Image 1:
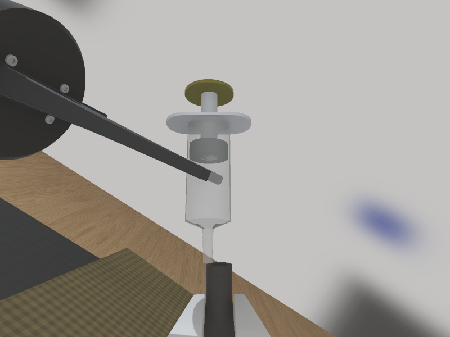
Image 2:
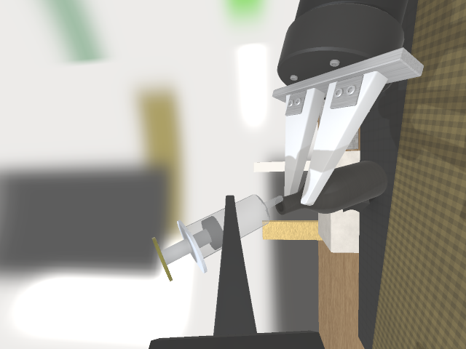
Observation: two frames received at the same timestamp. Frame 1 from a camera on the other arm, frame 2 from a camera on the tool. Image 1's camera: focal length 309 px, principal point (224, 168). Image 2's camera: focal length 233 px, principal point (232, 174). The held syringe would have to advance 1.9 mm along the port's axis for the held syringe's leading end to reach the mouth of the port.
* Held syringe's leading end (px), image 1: (207, 263)
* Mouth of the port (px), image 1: (219, 264)
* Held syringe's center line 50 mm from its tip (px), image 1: (208, 144)
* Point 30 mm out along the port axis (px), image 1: (219, 192)
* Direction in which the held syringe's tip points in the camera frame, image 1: [0.01, 0.96, -0.29]
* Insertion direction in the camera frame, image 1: [0.00, 0.99, -0.12]
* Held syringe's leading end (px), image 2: (281, 198)
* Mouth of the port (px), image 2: (280, 206)
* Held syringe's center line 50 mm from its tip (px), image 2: (207, 235)
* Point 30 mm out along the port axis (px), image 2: (238, 219)
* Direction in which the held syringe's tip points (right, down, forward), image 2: [0.85, -0.36, 0.38]
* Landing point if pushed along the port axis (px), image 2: (283, 197)
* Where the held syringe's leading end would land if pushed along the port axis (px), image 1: (207, 267)

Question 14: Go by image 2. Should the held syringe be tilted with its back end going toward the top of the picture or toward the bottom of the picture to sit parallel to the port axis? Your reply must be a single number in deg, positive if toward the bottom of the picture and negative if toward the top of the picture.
-9

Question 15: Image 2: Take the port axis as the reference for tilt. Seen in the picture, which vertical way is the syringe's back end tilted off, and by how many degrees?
Down, 9°

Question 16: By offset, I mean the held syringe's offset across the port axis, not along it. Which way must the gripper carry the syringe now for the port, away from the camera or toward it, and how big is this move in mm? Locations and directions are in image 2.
Away from the camera, 7.1 mm.

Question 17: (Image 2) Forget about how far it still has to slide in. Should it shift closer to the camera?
No

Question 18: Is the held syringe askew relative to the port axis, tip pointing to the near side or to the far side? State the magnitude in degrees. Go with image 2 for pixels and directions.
Near side, 4°

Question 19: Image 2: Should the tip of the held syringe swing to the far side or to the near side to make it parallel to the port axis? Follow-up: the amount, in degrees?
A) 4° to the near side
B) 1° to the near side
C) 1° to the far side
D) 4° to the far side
D

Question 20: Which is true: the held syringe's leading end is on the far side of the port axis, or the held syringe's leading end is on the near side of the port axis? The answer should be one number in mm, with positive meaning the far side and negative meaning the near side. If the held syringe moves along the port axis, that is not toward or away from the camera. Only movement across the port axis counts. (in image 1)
-7.2
